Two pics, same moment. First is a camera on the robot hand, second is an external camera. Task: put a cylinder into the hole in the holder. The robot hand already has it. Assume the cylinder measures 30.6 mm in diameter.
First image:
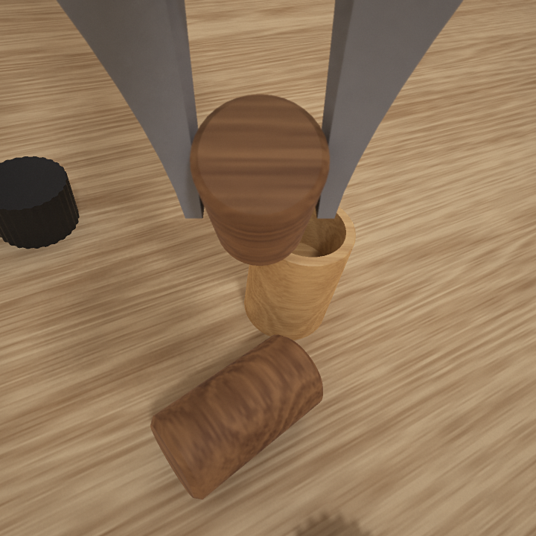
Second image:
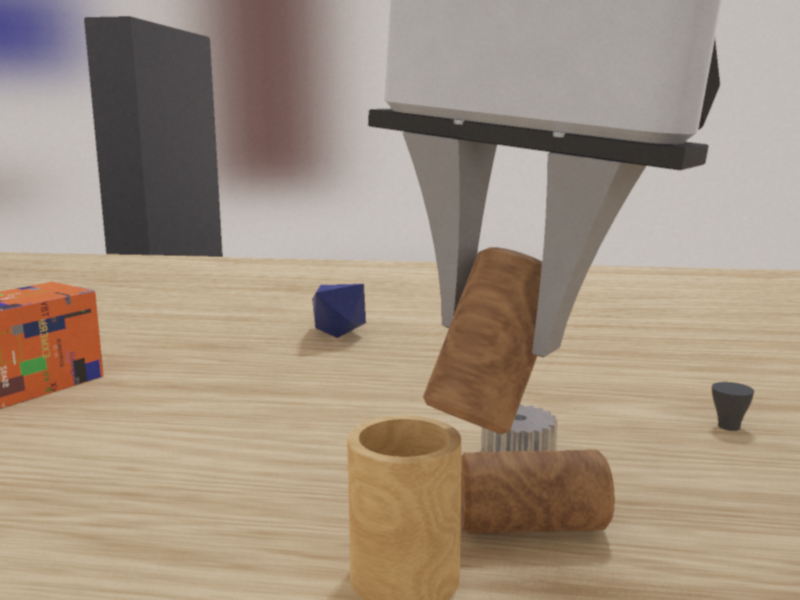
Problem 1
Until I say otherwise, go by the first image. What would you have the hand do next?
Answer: Tilt the cylinder's rear end 30° to the far side, pivoting on its tip. Shift the cylinder 16.4 mm right and 11.4 mm to the far side. Then slide it straight in.
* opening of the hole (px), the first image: (305, 225)
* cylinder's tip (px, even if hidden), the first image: (259, 223)
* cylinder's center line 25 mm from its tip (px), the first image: (259, 200)
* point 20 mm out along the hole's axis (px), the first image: (317, 184)
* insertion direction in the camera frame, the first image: [-0.11, 0.63, 0.77]
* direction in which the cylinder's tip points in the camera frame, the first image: [0.00, 0.16, 0.99]
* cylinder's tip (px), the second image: (463, 419)
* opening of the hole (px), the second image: (404, 436)
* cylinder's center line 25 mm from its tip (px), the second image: (490, 348)
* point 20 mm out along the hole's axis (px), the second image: (404, 380)
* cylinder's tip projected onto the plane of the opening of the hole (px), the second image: (463, 441)
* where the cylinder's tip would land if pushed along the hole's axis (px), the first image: (257, 238)
